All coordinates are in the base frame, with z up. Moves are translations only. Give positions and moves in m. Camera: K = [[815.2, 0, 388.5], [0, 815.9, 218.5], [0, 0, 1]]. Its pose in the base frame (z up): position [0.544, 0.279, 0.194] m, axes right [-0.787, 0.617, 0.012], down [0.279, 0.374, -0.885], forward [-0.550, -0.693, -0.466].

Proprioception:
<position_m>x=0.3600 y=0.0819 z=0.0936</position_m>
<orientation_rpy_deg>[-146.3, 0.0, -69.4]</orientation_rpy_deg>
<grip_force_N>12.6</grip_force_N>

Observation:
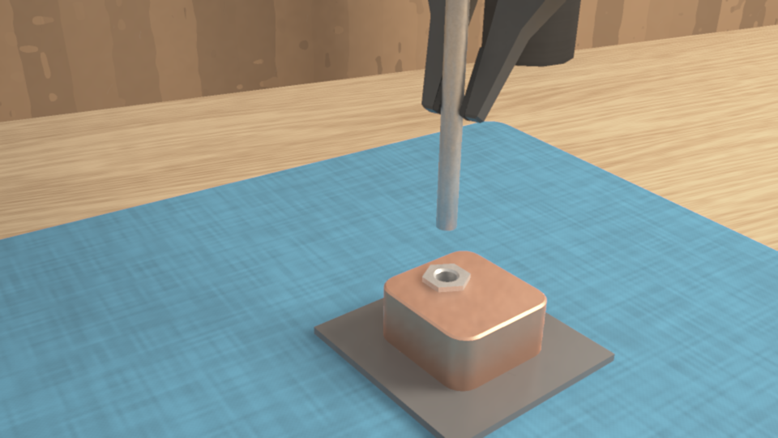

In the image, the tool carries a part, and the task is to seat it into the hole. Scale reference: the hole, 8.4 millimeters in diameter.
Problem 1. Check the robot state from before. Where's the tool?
x=0.3600 y=0.0819 z=0.0936

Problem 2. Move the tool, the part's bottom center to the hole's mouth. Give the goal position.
x=0.3597 y=0.0831 z=0.0724

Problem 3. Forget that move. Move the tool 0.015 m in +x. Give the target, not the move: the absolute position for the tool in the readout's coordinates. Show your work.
Now at x=0.3600 y=0.0819 z=0.0936
Move by x=0.0150 y=0.0000 z=0.0000
x: 0.3600 + 0.0150 = 0.3750
y: 0.0819 + 0.0000 = 0.0819
z: 0.0936 + 0.0000 = 0.0936
So: x=0.3750 y=0.0819 z=0.0936
